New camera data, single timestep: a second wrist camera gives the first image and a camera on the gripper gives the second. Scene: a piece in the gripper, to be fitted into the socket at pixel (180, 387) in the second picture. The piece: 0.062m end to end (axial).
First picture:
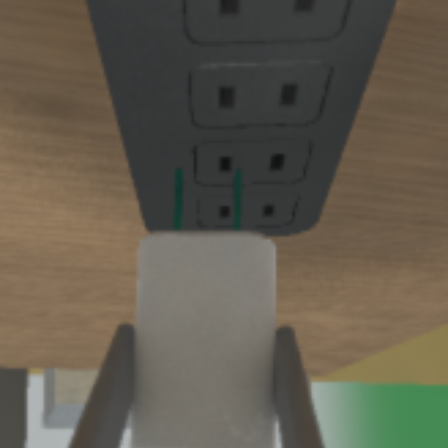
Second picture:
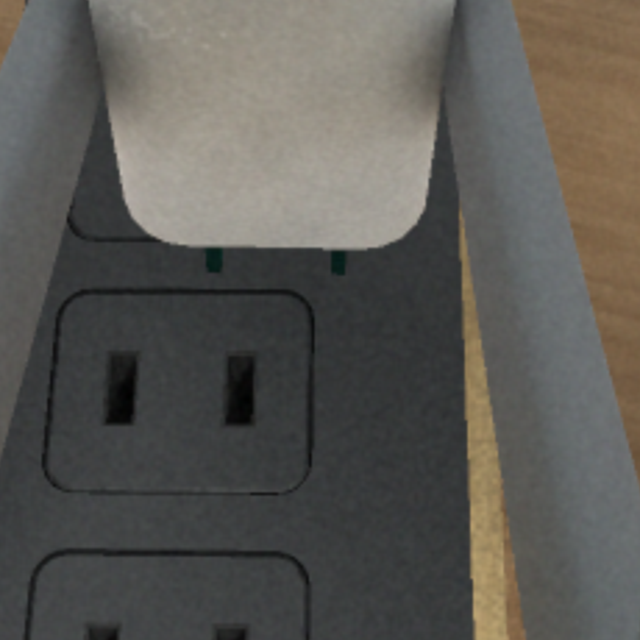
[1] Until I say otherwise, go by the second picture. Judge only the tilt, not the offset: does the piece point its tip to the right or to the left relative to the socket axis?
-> left
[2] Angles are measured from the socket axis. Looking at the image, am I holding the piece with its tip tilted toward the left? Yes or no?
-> Yes
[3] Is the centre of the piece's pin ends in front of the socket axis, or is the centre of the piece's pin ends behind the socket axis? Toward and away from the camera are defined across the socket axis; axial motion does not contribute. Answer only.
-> behind
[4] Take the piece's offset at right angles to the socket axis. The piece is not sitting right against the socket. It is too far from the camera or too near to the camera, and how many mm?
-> Too far from the camera, by 8.5 mm.
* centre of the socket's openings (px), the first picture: (257, 97)
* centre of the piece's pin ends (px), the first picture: (208, 174)
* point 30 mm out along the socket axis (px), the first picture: (264, 235)
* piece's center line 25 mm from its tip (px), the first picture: (206, 284)
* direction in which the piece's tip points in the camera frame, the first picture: [0.02, -0.98, 0.20]
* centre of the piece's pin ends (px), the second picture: (276, 247)
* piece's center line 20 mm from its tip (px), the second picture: (275, 156)
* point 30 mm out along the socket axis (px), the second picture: (146, 271)
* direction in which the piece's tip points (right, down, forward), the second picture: [0.01, 0.54, 0.84]
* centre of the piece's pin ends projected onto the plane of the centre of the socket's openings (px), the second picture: (282, 290)
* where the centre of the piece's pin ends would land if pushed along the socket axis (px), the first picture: (207, 128)
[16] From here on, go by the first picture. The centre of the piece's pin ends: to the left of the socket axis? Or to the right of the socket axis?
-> left
